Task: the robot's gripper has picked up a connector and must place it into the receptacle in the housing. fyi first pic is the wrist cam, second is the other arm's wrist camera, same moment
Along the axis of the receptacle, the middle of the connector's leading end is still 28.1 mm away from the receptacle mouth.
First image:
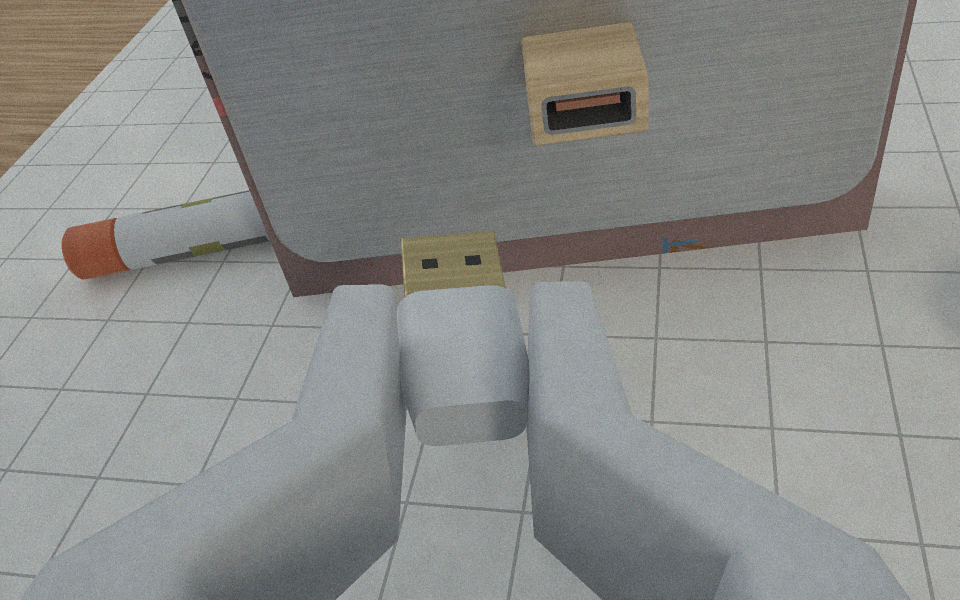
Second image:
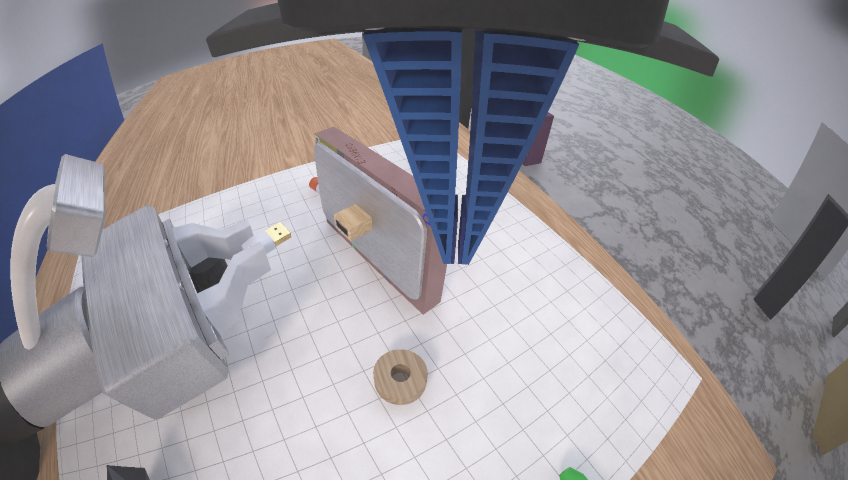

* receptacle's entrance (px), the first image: (589, 111)
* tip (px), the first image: (448, 246)
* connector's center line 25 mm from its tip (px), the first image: (467, 393)
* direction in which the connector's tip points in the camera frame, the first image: [-0.11, -0.68, 0.73]
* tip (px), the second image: (286, 229)
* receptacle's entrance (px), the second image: (341, 227)
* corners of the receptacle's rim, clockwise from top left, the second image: (335, 219), (347, 230), (347, 236), (336, 225)
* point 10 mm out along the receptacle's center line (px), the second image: (327, 234)
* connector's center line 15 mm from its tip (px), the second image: (265, 241)
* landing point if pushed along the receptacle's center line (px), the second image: (324, 210)
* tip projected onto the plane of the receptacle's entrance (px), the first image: (450, 128)
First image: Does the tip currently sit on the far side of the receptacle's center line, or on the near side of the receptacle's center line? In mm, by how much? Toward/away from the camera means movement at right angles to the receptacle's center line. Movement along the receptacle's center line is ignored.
far side, 0.5 mm
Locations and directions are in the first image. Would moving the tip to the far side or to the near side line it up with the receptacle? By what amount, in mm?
near side, 0.5 mm
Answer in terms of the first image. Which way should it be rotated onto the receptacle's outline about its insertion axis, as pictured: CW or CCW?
CCW
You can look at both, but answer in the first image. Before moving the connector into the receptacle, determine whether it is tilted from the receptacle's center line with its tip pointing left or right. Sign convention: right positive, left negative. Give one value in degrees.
-5.5
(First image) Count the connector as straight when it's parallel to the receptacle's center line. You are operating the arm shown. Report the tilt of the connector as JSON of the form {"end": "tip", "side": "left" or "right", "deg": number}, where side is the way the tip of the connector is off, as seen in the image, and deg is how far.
{"end": "tip", "side": "left", "deg": 5.5}
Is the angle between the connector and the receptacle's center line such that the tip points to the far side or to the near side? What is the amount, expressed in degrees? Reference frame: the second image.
far side, 4.0°
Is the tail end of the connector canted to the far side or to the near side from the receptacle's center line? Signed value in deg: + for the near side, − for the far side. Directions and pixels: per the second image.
4.0
